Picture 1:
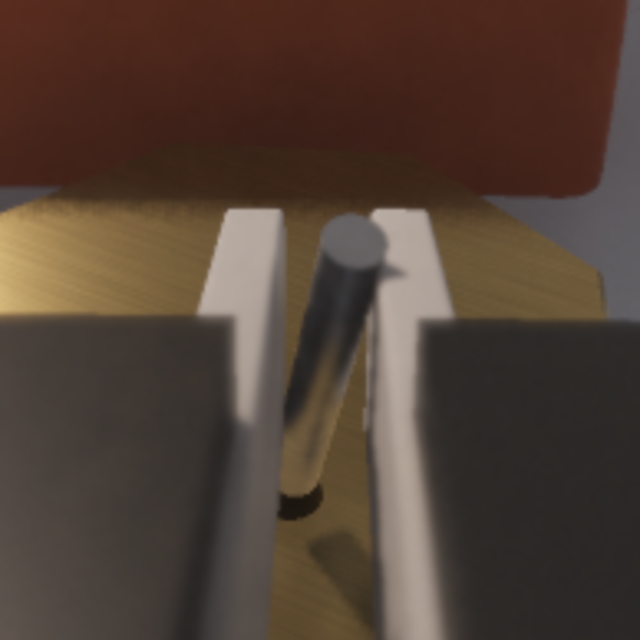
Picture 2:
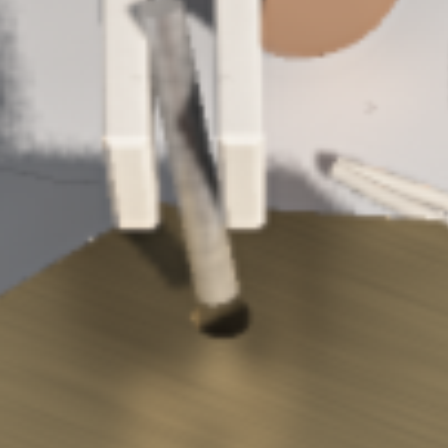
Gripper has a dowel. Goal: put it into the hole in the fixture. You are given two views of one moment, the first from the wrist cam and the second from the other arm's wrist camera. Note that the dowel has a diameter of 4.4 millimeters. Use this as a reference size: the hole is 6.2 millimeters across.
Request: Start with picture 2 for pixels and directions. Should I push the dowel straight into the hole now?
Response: No. Swing the dowel's upper end 7.4° right and 15.8° towards the camera, pivoting on its tip. Then guide it straight in.
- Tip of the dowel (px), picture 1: (294, 473)
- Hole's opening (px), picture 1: (289, 494)
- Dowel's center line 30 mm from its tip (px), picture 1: (347, 268)
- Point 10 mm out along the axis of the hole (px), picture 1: (288, 415)
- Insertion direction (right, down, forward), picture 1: [0.03, 0.76, 0.65]
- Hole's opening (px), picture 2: (222, 317)
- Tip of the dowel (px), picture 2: (217, 293)
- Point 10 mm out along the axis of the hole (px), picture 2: (220, 252)
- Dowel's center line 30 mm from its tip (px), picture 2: (166, 34)
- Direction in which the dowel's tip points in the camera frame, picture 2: [0.10, 0.73, 0.68]
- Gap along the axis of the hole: 3.3 mm
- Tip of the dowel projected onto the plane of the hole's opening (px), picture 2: (218, 313)
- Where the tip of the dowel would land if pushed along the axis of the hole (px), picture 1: (294, 498)
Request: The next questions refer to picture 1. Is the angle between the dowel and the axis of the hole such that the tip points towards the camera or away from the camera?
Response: Away
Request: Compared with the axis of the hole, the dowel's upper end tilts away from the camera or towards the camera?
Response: Towards
